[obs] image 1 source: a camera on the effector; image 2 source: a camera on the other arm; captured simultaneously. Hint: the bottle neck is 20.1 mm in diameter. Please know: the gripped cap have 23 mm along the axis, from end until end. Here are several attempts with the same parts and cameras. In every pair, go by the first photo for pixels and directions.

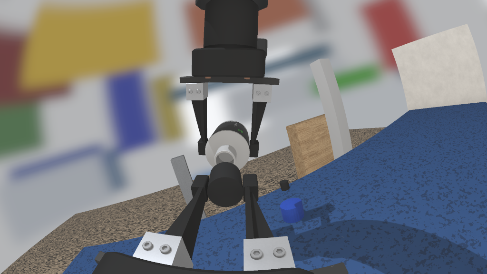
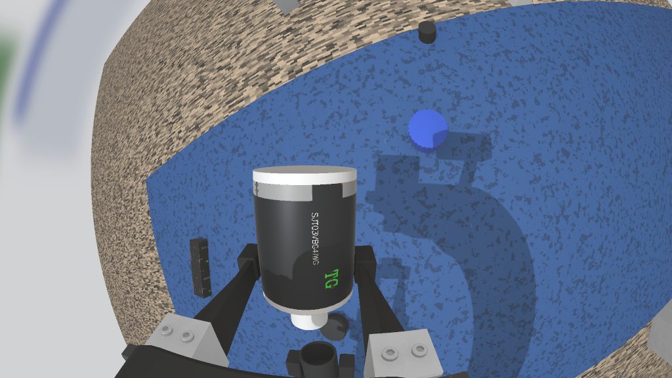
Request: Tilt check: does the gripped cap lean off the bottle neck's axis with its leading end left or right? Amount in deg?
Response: 5° left
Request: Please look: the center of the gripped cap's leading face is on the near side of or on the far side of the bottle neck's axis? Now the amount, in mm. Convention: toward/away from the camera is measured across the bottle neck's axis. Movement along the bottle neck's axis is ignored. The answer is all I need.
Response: 1.1 mm to the near side
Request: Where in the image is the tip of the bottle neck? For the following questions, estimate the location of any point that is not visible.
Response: x=224, y=160
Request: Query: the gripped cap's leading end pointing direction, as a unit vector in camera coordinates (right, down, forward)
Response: [-0.09, -0.27, 0.96]
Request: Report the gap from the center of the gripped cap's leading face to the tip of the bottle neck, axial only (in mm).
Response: 28.9

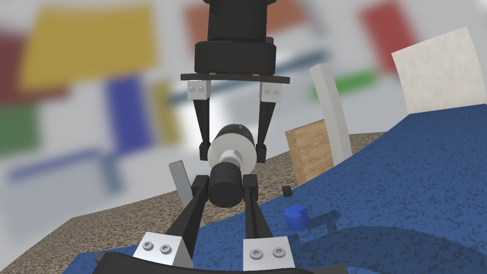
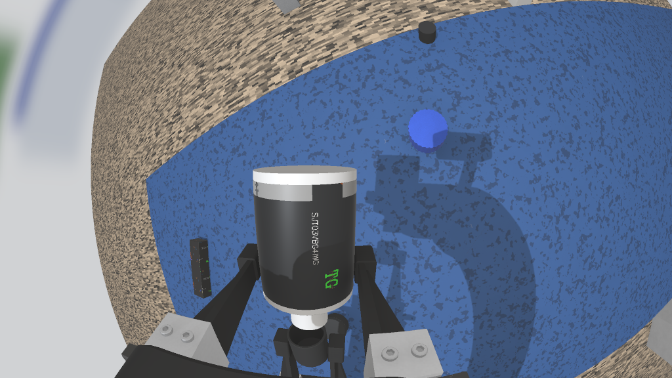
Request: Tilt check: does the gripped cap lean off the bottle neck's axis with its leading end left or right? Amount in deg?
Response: 6° left
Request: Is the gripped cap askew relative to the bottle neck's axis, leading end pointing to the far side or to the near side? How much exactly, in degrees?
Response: 9° to the near side
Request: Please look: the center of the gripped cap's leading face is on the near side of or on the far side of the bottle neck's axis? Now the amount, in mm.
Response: 1.5 mm to the far side
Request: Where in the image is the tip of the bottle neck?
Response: x=230, y=167
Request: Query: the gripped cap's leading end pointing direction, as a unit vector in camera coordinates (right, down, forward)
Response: [-0.07, -0.40, 0.91]
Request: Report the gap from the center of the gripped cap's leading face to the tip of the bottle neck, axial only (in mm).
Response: 12.1

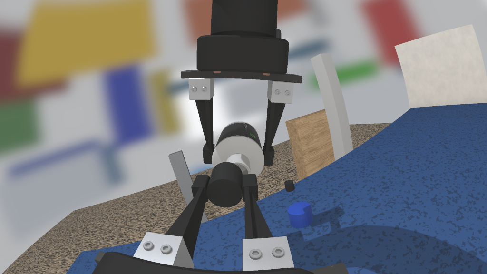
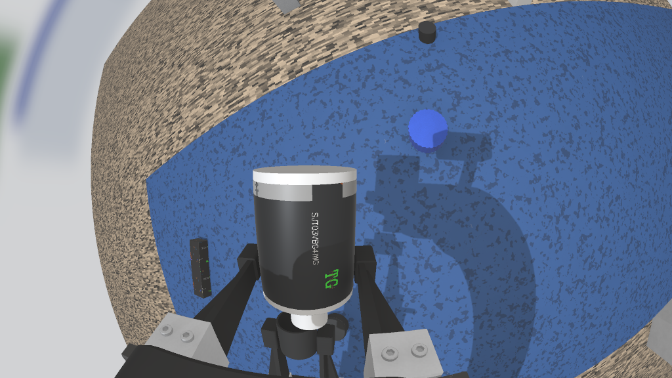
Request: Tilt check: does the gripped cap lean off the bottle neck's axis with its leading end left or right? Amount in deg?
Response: 0°
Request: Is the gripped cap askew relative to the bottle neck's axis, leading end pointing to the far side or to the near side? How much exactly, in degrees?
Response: 2° to the near side
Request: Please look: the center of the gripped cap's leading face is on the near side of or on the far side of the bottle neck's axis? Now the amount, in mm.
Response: 1.2 mm to the far side
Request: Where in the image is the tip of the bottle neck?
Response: x=237, y=173
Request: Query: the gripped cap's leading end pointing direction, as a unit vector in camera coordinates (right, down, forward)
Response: [-0.01, -0.33, 0.95]
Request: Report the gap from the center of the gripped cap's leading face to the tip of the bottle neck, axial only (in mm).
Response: 1.9

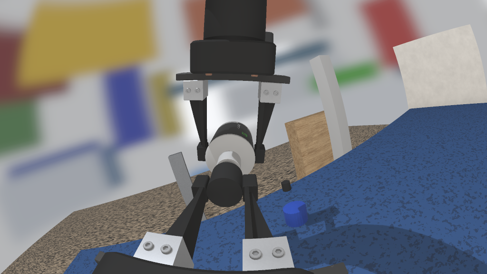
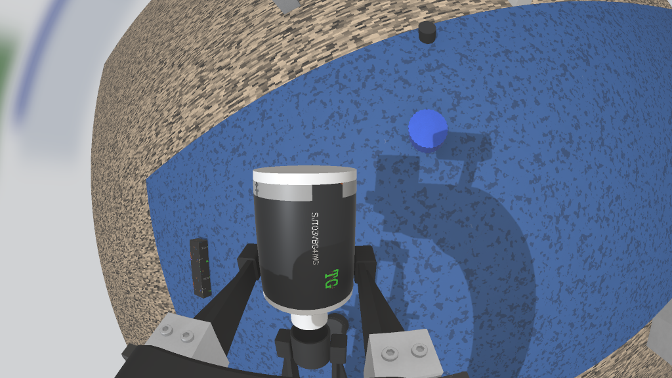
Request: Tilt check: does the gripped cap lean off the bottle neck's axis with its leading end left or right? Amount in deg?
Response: 0°
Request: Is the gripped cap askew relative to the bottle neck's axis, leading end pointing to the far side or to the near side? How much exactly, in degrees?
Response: 0°
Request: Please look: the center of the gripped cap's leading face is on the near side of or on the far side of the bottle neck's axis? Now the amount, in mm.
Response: 0.0 mm
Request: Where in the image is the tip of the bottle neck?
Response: x=228, y=169
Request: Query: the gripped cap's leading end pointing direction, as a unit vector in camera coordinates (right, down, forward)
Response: [0.00, -0.29, 0.96]
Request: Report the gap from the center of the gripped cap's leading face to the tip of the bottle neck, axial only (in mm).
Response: 9.5

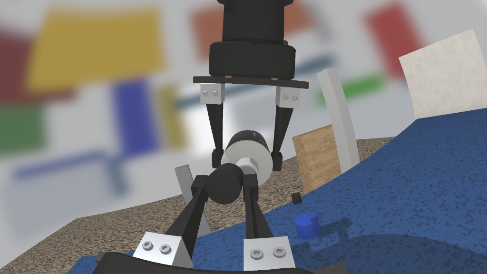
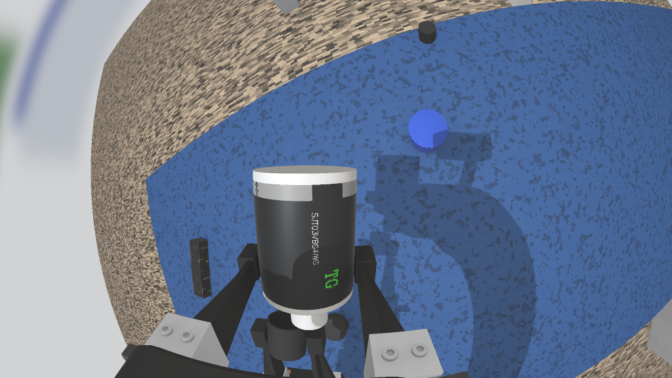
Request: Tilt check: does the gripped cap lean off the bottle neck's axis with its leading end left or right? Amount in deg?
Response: 6° right
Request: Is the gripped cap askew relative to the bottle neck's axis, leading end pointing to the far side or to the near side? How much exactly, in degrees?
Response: 8° to the far side
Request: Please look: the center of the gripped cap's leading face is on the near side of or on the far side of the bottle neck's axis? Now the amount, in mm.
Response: 2.4 mm to the far side
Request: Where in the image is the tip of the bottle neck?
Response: x=246, y=176
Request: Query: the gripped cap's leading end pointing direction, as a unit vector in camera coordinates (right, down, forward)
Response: [0.11, -0.05, 0.99]
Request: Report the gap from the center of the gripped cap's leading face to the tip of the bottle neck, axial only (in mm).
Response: 2.1

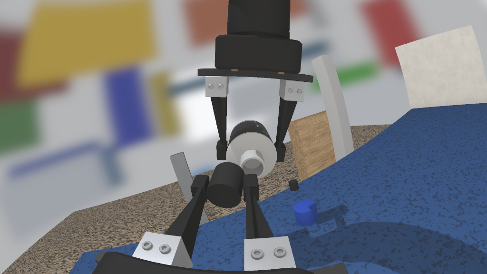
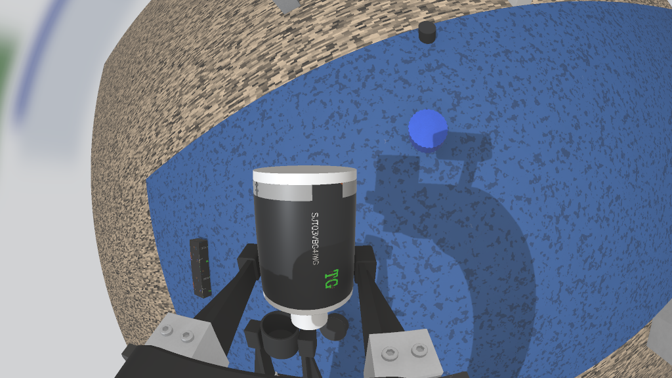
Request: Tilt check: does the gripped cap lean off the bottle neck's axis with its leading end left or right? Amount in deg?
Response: 6° right
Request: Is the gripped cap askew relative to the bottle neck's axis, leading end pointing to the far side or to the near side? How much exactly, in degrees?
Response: 11° to the near side
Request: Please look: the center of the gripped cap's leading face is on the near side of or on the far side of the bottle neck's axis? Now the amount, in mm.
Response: 1.2 mm to the far side
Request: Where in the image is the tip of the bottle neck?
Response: x=252, y=168
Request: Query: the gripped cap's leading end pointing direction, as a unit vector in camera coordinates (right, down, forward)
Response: [0.11, -0.46, 0.88]
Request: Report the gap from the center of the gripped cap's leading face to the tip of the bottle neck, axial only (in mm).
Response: 7.6
